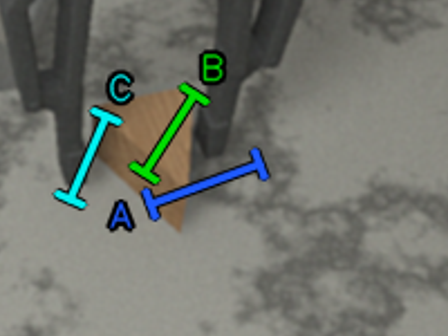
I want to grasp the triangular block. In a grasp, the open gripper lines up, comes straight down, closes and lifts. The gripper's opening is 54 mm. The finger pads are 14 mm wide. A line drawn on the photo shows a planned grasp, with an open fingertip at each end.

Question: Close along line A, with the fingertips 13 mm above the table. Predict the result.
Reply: It's held firmly, and lifts cleanly.
